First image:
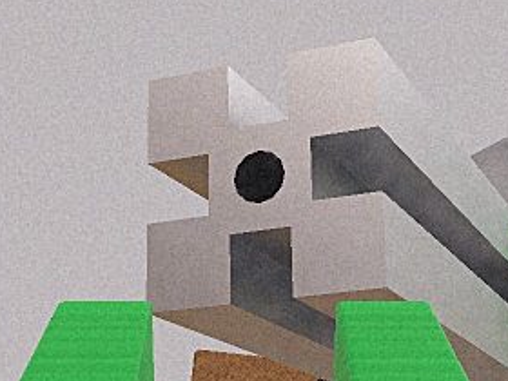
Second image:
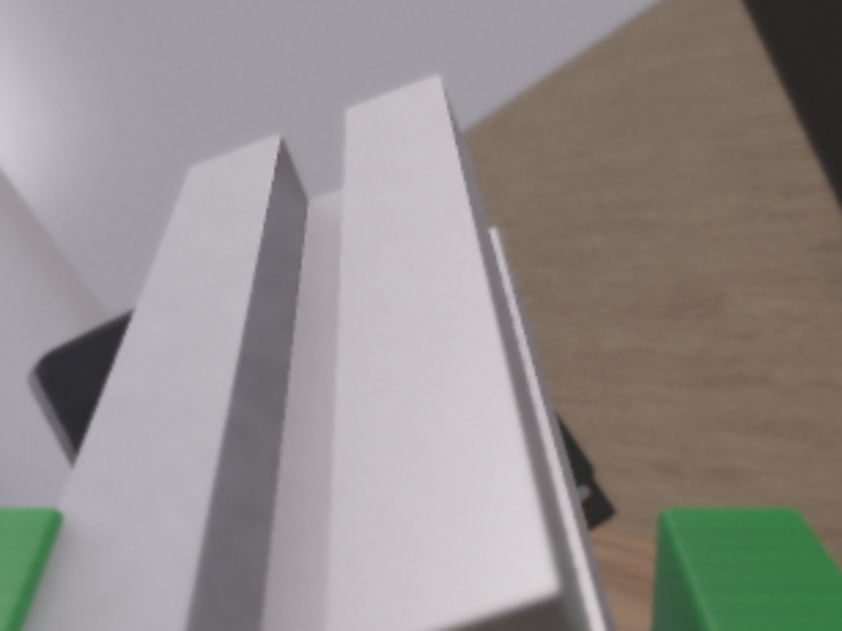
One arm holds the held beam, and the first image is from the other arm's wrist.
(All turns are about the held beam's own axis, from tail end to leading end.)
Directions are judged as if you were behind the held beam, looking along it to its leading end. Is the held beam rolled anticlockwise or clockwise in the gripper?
Anticlockwise
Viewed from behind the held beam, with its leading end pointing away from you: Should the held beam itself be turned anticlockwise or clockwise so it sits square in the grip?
Clockwise
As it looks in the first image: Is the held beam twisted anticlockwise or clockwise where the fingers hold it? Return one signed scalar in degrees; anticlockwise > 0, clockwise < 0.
-21
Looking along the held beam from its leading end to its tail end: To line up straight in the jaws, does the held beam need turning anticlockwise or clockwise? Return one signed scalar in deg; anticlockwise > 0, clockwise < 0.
+21
